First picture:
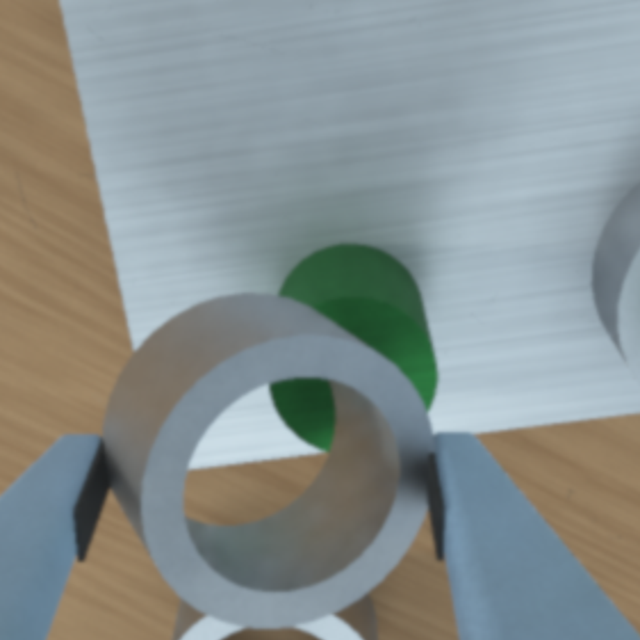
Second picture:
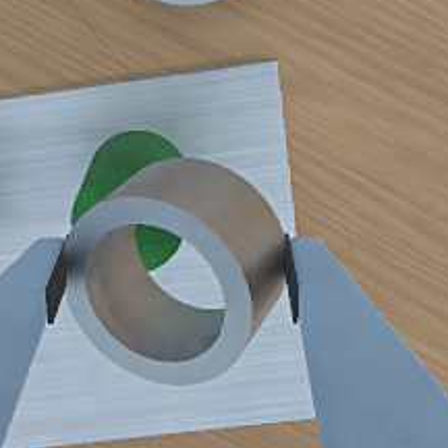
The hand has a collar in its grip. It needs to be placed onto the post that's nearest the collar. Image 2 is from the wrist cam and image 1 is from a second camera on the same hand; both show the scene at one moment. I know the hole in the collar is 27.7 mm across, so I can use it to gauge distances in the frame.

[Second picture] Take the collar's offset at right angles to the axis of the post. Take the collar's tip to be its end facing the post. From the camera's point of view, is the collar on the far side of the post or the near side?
The near side
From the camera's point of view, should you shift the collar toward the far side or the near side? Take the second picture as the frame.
The far side
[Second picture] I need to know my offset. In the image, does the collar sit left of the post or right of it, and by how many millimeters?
Right of it, 14.9 mm
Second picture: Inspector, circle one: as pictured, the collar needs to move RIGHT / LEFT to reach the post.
Left
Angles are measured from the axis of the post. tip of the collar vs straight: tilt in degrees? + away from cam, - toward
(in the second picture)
-6.1°
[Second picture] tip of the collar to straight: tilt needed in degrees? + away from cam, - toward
+6.1°
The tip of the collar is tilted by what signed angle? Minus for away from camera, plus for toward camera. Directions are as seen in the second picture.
+6.1°
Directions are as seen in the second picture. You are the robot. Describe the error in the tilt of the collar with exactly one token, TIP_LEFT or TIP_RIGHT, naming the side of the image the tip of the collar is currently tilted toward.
TIP_RIGHT
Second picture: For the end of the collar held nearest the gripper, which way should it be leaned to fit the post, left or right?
right
